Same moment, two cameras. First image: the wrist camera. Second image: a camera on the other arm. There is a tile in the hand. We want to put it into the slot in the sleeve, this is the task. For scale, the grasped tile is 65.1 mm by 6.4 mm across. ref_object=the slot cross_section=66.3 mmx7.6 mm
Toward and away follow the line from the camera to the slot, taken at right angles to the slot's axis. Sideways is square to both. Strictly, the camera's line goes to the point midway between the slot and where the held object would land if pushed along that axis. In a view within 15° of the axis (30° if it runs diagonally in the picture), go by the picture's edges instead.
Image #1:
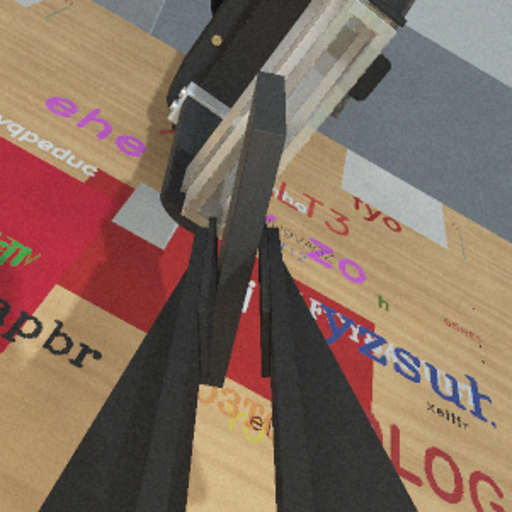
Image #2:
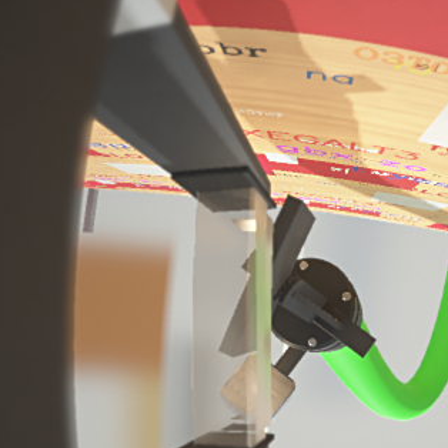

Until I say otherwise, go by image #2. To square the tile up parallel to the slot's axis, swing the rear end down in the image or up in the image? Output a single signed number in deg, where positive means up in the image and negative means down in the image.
-4
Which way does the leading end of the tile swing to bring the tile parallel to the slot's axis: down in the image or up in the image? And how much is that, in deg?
up, 4°
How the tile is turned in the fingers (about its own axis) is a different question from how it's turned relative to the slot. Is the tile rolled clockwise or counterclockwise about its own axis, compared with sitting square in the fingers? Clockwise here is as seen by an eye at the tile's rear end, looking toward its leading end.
clockwise
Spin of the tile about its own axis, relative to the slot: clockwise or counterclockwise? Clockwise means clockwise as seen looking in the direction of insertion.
counterclockwise
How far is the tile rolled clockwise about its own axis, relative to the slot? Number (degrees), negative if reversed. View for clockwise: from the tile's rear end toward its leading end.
-25
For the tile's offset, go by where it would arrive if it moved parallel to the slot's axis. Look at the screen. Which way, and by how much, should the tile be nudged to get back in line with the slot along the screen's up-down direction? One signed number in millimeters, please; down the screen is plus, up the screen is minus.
+16.8 mm
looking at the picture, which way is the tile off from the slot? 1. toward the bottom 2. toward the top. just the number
2
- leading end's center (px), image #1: [244, 190]
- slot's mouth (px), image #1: [282, 129]
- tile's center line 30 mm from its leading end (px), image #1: [237, 254]
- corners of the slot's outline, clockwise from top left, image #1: [352, 16], [376, 35], [221, 226], [199, 212]
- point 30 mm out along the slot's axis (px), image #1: [287, 174]
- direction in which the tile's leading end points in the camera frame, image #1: [0.05, -0.46, 0.89]
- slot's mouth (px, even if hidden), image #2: [251, 321]
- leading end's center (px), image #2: [258, 275]
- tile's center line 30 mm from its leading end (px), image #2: [275, 280]
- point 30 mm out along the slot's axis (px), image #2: [269, 325]
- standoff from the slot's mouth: 6.5 mm
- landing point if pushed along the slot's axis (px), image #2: [254, 272]
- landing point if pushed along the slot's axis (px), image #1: [245, 180]
